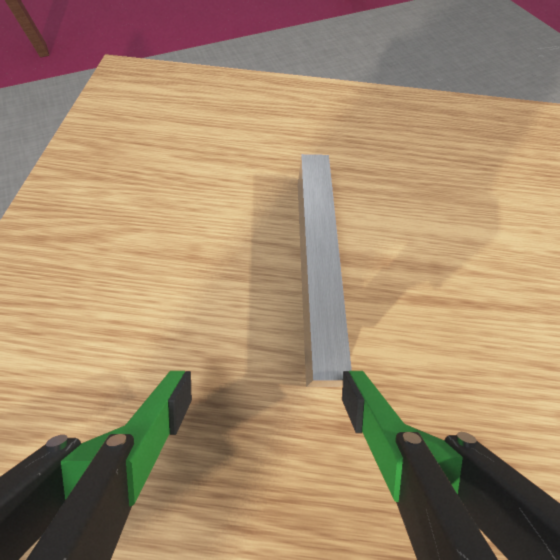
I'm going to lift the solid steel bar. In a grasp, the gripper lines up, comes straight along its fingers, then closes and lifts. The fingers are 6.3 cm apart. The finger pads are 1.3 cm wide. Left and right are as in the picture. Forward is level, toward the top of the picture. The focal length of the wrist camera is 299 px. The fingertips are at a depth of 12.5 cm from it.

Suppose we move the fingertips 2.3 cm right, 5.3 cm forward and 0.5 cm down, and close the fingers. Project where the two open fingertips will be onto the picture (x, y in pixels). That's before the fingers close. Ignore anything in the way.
(252, 276) and (374, 277)

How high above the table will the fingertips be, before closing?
2.5 cm

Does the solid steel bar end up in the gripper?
Yes

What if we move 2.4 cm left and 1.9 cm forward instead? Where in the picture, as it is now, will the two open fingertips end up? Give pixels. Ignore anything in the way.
(143, 339) and (285, 339)

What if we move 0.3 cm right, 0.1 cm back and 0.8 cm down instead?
(201, 390) and (343, 390)

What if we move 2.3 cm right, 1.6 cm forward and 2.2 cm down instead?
(251, 357) and (374, 358)

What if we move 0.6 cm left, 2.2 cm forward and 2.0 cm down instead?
(195, 344) and (318, 345)

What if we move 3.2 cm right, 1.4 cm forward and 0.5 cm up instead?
(268, 349) and (415, 349)
